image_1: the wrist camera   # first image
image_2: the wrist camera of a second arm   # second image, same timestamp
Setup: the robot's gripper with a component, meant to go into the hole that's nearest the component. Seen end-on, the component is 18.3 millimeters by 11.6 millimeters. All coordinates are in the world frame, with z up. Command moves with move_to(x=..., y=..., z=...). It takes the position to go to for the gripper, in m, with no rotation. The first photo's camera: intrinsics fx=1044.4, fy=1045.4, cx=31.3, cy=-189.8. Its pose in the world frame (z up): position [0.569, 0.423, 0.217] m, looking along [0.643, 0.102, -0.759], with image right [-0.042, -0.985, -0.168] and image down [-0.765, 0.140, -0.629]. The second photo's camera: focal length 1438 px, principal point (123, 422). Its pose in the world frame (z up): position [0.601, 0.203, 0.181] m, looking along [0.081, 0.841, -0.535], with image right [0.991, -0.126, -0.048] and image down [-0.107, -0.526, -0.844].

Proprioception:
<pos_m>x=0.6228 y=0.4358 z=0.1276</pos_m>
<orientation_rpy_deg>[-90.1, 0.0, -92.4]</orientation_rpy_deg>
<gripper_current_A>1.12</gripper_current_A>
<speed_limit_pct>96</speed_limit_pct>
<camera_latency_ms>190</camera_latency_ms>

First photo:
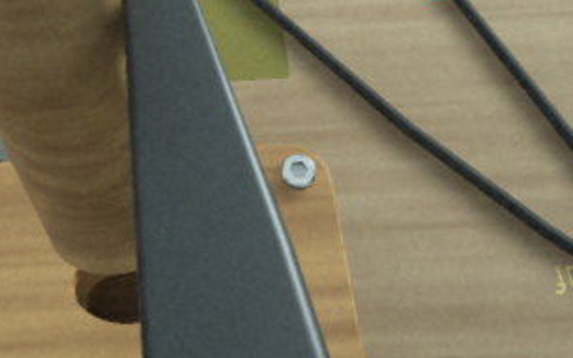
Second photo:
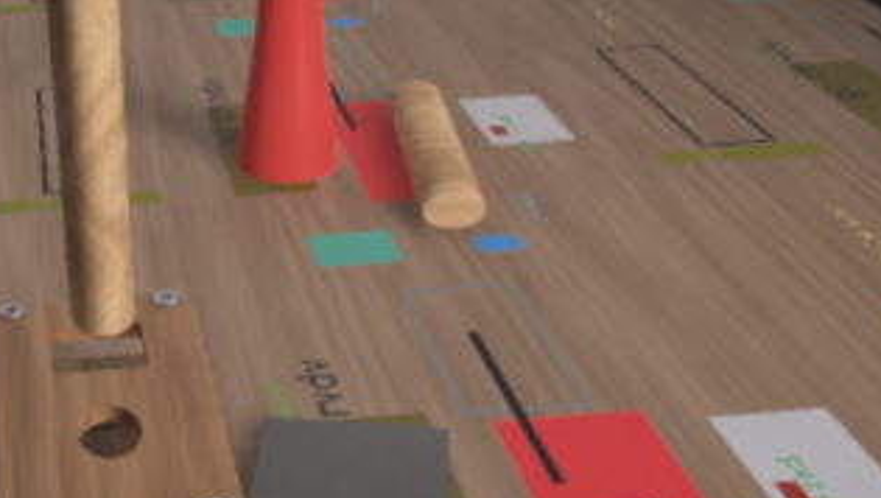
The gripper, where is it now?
x=0.6228 y=0.4358 z=0.1276
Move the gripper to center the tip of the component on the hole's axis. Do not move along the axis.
move_to(x=0.6227, y=0.4358, z=0.1276)
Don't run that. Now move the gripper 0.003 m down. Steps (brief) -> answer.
Now at x=0.6228 y=0.4358 z=0.1276
Move by x=0.0000 y=0.0000 z=-0.0030
x: 0.6228 + 0.0000 = 0.6228
y: 0.4358 + 0.0000 = 0.4358
z: 0.1276 - 0.0030 = 0.1246
So: move_to(x=0.6228, y=0.4358, z=0.1246)
